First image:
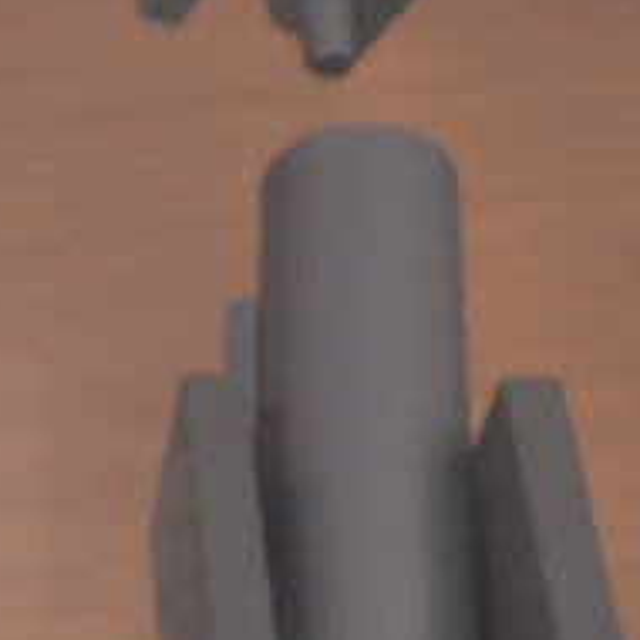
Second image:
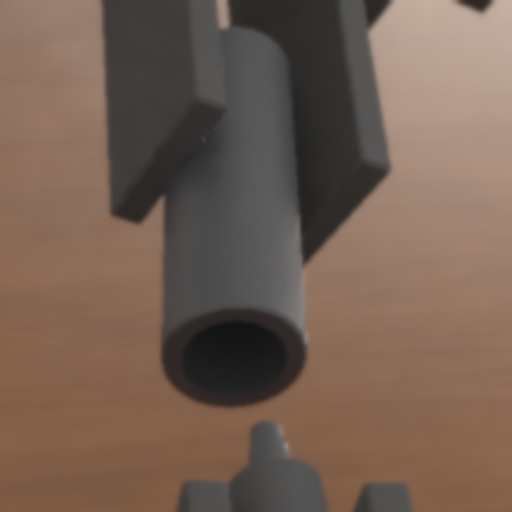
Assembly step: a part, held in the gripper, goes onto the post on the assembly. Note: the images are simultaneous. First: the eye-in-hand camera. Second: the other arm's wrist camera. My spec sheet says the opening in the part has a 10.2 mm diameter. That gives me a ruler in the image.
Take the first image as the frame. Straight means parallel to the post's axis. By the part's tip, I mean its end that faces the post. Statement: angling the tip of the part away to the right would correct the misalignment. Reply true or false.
false

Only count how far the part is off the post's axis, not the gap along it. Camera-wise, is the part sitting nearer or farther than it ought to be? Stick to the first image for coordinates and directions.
farther

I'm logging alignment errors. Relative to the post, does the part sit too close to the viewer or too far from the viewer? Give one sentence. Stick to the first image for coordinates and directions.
It sits too far from the viewer.

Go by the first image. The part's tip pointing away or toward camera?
away

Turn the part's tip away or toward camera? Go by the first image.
toward
